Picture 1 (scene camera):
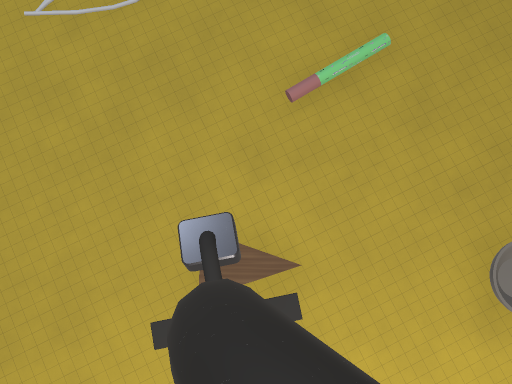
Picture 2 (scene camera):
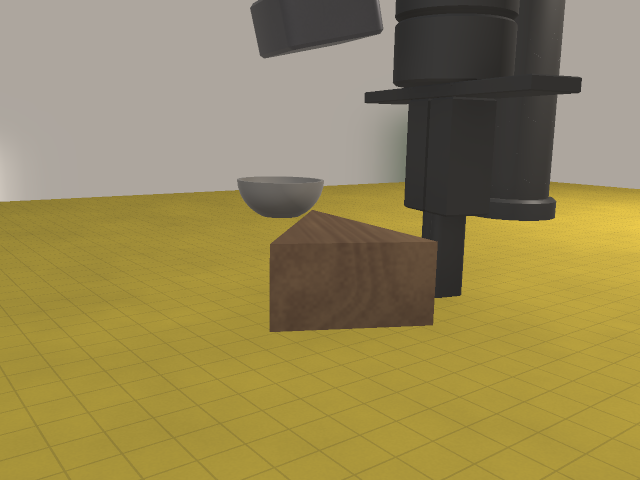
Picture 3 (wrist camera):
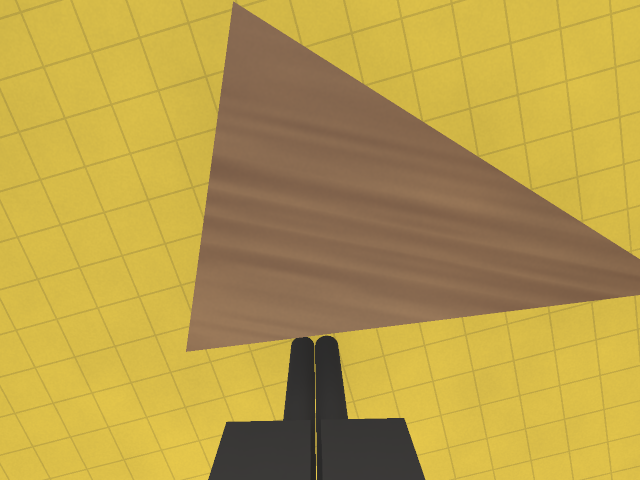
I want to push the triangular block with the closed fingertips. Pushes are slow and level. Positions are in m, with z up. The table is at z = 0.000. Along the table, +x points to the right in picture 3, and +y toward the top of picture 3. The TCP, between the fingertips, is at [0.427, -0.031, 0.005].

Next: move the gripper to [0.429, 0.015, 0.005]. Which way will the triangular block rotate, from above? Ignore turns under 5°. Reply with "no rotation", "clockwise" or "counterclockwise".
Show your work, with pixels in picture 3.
The push goes from [314, 361] to [318, 220].
In picture 3, it goes mostly up.
The center of mass is at [364, 213]. Projected to the push's height, it's at [358, 206].
The push's line passes left of the center of mass.
Pushing up, left of the center of mass, turns it clockwise.
Answer: clockwise
